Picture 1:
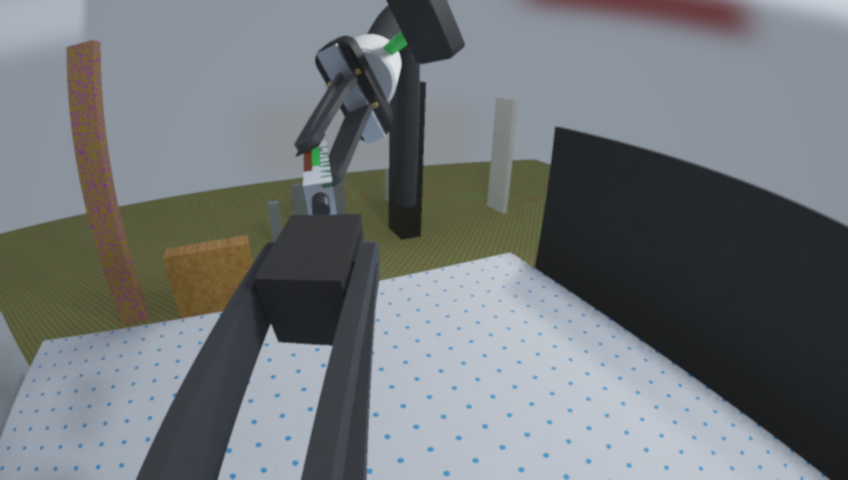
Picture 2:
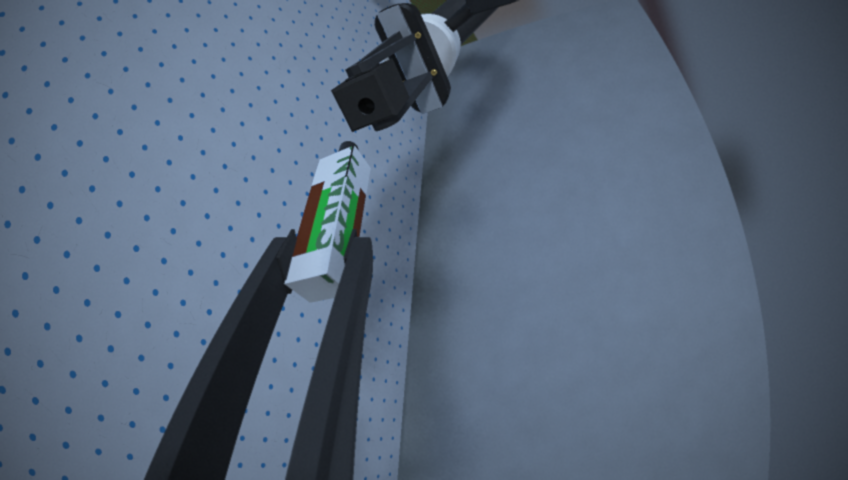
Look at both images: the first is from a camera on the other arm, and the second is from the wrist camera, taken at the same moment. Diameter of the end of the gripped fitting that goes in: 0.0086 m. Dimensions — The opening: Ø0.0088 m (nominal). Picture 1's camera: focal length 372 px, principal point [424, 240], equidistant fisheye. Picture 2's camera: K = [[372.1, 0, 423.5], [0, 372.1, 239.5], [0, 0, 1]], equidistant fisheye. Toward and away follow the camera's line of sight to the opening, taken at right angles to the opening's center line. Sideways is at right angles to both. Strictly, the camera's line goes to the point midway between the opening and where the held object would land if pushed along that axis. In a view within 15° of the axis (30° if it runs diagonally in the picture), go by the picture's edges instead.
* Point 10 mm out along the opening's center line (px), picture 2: [360, 112]
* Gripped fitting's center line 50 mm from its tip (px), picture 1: [317, 169]
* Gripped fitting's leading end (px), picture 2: [349, 148]
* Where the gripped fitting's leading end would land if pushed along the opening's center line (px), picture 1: [302, 250]
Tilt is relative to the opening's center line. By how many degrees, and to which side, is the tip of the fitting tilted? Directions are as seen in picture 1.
15° to the right
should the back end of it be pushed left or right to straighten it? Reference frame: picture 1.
right
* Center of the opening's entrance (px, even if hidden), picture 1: [325, 241]
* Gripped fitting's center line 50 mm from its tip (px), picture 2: [328, 235]
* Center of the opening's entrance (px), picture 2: [366, 106]
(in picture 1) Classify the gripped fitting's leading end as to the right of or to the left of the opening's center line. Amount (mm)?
Left, 7 mm
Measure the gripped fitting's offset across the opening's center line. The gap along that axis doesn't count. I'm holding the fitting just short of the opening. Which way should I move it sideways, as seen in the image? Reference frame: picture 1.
Right.
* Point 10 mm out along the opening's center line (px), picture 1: [330, 227]
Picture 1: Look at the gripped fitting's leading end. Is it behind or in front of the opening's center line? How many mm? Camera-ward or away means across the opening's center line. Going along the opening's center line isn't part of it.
Behind, 8 mm
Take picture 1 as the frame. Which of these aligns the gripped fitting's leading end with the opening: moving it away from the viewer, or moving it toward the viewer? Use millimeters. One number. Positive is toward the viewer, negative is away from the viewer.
8
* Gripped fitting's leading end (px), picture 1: [321, 211]
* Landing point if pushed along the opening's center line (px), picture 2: [367, 125]
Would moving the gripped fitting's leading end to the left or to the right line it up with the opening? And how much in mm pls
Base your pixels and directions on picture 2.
0 mm
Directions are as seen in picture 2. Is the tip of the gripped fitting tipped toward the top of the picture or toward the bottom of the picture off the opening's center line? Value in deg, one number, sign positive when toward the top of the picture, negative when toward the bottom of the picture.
15
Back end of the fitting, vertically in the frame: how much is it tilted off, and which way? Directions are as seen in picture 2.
15°, down
